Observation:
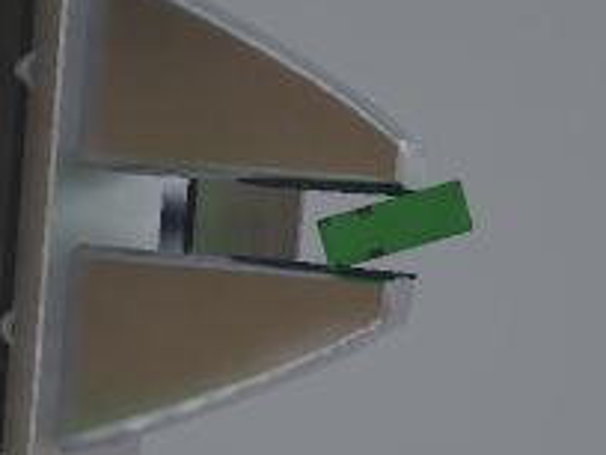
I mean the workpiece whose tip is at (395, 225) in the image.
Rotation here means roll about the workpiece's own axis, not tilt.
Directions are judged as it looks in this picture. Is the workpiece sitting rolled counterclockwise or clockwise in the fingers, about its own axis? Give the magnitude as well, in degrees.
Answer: 22° counterclockwise
